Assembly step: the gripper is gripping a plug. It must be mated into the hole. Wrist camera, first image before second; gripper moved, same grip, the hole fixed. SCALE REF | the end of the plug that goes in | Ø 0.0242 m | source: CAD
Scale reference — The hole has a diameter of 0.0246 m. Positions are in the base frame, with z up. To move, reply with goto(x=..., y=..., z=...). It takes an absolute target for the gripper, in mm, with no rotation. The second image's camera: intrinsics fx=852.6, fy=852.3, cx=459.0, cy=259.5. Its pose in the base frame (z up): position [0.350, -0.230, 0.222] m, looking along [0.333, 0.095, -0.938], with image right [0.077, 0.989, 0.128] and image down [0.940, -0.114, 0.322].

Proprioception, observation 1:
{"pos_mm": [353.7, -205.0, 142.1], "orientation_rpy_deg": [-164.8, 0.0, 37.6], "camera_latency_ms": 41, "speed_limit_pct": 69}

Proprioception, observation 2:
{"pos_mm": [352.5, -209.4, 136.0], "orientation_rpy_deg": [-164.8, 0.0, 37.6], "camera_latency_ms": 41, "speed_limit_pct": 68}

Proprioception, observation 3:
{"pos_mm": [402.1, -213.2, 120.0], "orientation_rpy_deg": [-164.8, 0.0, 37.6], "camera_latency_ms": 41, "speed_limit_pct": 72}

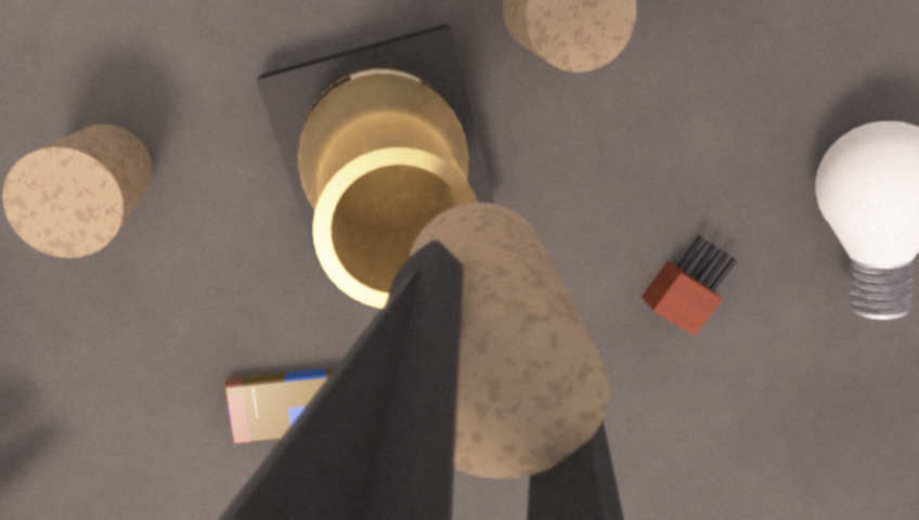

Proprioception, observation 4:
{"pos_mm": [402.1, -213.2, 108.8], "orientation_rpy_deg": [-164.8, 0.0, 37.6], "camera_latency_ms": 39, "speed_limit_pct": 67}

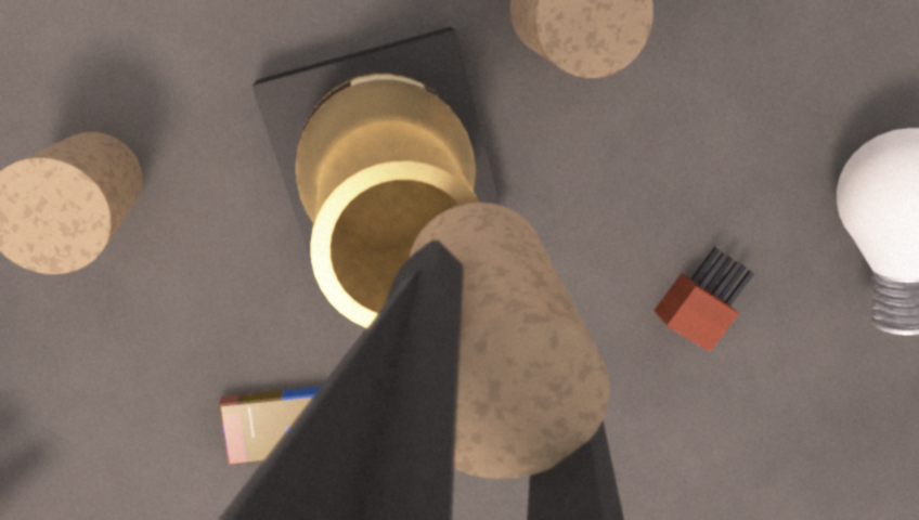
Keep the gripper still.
goto(x=402.1, y=-213.2, z=108.8)
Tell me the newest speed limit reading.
67%
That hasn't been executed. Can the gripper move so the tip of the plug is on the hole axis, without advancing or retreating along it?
goto(x=398.9, y=-225.1, z=108.8)
